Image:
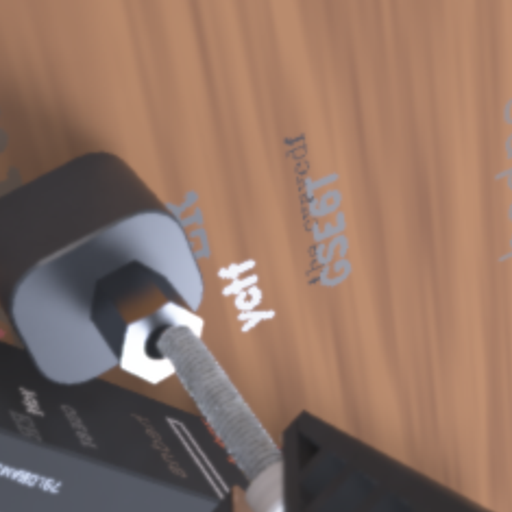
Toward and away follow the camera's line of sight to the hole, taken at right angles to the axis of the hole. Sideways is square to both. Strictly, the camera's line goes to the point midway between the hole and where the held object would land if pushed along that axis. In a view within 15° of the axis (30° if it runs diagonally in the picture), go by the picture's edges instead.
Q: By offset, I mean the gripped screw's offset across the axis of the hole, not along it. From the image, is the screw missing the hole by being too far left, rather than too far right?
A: No
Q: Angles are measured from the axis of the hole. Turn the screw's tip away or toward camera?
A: away
